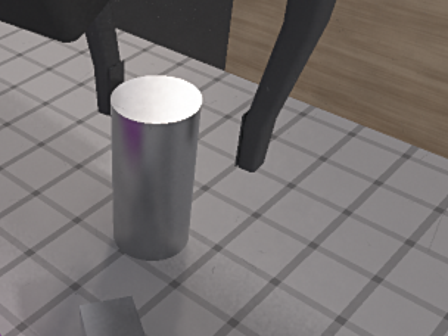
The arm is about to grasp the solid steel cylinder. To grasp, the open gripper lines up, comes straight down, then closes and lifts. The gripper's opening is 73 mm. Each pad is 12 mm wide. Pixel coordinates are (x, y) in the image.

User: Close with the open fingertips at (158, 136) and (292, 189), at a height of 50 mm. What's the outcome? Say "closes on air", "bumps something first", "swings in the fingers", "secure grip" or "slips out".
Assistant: bumps something first
